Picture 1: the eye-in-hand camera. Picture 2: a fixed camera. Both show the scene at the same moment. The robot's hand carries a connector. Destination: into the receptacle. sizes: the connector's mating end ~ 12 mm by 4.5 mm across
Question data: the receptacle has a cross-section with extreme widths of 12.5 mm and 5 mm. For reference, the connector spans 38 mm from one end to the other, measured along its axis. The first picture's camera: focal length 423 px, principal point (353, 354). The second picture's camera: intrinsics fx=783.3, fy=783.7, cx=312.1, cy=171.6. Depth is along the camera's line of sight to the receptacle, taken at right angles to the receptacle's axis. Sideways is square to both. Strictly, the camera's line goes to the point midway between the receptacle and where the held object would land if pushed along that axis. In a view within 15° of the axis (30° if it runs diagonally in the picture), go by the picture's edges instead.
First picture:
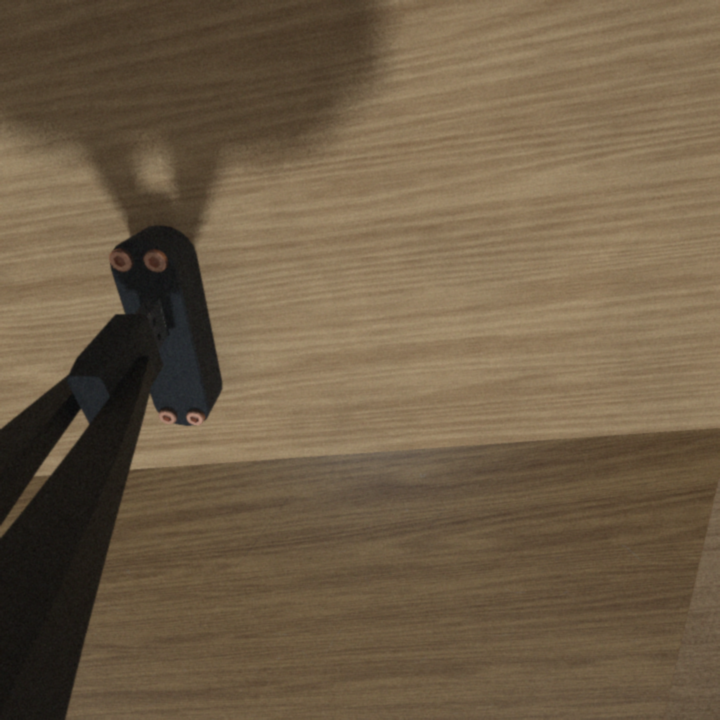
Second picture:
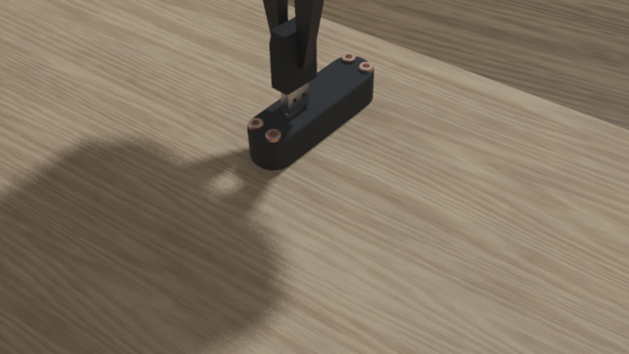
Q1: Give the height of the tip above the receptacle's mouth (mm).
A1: 0.7
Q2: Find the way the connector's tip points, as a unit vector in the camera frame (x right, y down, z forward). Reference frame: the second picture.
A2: [0.02, 0.76, 0.65]
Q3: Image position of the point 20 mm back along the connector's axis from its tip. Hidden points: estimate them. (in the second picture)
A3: (293, 65)
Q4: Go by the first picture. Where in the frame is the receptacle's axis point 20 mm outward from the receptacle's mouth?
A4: (123, 352)
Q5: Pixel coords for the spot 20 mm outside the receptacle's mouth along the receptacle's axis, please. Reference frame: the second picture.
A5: (293, 69)
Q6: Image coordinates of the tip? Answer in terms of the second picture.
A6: (295, 106)
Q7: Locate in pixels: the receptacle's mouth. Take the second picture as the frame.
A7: (295, 108)
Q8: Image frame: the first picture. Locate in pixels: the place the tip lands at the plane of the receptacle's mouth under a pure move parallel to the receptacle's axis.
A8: (157, 317)
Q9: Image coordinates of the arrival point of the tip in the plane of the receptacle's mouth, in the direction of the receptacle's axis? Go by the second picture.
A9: (295, 107)
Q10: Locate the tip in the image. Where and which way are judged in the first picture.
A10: (156, 318)
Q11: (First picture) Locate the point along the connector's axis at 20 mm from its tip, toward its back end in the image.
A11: (128, 358)
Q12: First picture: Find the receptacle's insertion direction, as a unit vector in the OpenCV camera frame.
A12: [0.06, -0.53, 0.85]
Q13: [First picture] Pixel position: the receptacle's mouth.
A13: (157, 317)
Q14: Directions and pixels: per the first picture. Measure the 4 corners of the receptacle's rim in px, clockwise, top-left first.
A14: (144, 298), (160, 299), (170, 335), (154, 335)
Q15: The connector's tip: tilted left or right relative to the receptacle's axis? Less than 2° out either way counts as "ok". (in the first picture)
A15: left
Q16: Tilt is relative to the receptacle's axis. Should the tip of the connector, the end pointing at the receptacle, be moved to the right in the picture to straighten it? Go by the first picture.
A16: Yes
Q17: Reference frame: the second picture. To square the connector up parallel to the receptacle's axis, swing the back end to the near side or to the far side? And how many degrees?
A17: 5° to the near side
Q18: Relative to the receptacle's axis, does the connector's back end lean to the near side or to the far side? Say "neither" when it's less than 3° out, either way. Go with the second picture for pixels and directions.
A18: far side
